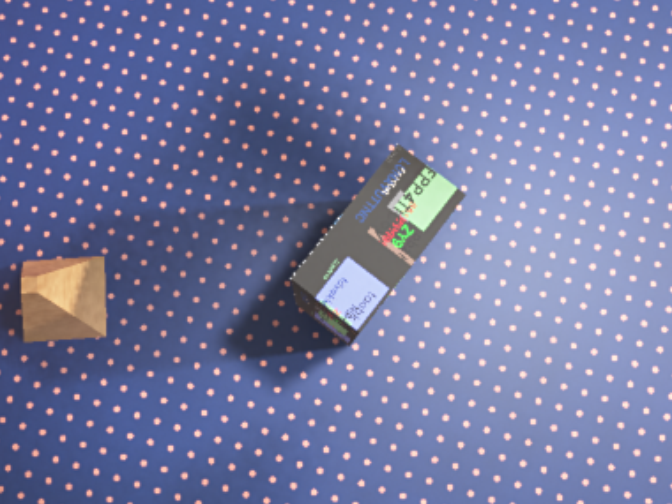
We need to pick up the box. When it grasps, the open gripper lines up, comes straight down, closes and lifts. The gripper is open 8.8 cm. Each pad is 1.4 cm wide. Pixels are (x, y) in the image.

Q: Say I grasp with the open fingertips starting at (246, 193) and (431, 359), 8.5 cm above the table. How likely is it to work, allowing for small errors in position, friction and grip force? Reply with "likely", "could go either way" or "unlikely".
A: could go either way
